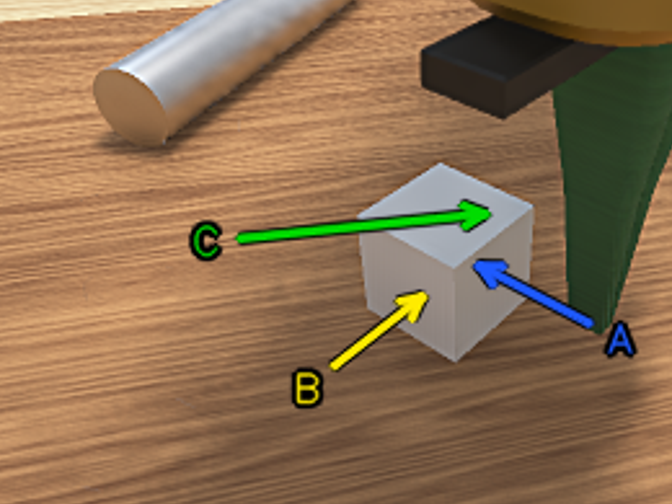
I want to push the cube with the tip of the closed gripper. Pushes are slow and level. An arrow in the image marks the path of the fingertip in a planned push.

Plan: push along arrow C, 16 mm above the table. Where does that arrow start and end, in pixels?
From [240, 238] to [484, 213]

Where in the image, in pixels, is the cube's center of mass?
[447, 259]

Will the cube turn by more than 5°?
Yes
